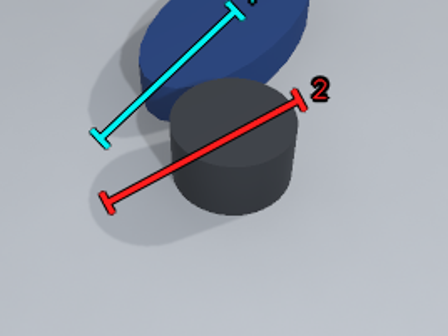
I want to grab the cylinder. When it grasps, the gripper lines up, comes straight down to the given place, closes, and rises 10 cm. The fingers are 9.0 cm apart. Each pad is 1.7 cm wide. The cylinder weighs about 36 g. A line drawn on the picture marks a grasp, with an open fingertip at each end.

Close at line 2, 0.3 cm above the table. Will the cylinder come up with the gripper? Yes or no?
Yes
